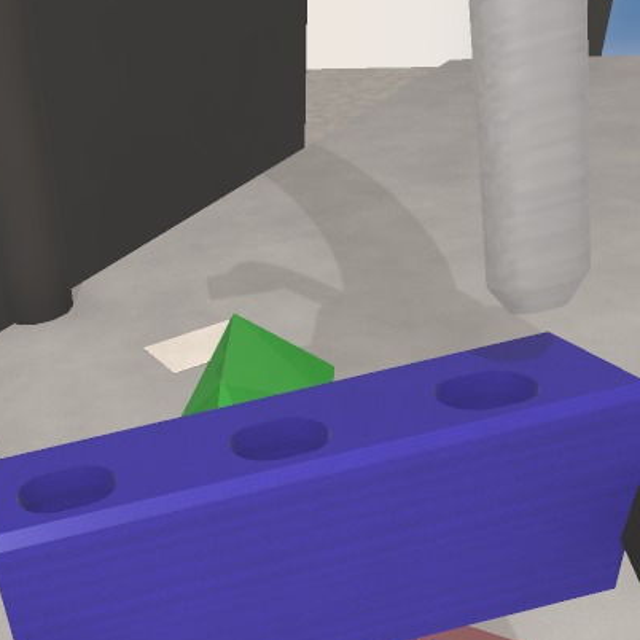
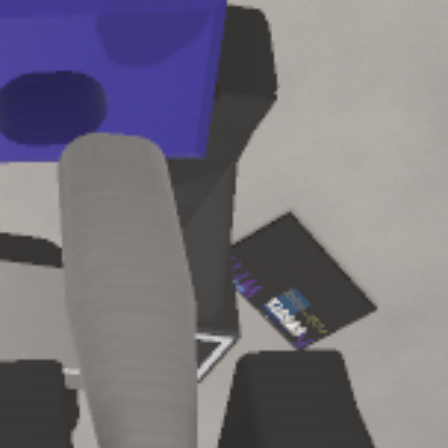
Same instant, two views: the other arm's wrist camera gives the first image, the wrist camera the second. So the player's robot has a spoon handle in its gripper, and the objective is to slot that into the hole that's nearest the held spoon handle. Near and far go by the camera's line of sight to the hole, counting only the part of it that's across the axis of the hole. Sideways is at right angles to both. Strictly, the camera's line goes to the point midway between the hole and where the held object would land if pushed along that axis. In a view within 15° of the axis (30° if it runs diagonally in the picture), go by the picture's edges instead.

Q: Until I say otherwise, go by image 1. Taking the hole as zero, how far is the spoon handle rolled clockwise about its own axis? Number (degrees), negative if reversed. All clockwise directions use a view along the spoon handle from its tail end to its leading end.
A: 6

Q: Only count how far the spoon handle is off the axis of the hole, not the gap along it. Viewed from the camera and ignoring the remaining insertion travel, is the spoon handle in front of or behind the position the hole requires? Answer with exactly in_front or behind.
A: behind

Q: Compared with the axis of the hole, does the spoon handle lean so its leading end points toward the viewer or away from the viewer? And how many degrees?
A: Toward, 7 degrees

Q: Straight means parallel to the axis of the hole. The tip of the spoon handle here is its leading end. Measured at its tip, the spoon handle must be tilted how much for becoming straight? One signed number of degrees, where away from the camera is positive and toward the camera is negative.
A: +7°

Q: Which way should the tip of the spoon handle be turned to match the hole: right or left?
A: Left

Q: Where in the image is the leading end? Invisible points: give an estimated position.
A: [538, 306]

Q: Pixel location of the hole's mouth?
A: [485, 389]

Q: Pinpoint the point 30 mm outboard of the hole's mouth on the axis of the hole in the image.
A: [511, 173]

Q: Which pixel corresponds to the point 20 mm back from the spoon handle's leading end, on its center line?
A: [532, 153]

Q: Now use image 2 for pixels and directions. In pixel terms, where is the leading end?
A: [110, 157]

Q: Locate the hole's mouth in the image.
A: [49, 109]

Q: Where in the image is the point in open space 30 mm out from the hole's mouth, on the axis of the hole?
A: [66, 255]

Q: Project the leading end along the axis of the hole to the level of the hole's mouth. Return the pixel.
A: [102, 107]

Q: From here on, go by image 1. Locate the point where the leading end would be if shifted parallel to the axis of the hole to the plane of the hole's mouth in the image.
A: [527, 379]
